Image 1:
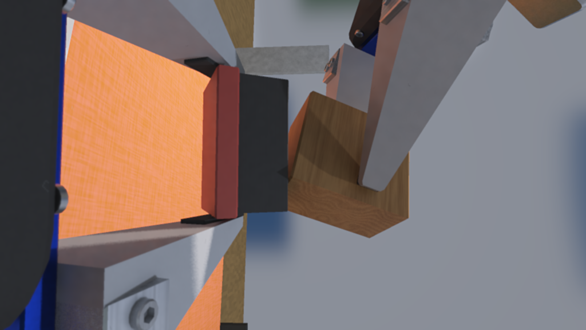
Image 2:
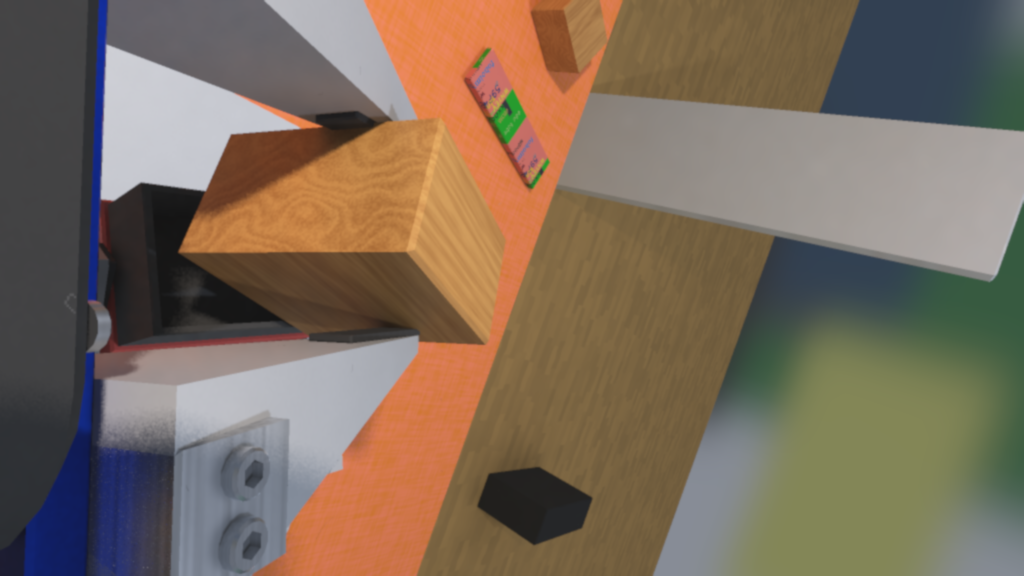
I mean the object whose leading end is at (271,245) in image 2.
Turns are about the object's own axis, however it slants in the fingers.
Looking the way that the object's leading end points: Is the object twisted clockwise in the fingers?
Yes
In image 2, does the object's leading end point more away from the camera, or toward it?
Away
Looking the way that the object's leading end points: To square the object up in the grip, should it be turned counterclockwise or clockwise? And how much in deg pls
Counterclockwise, 24 degrees
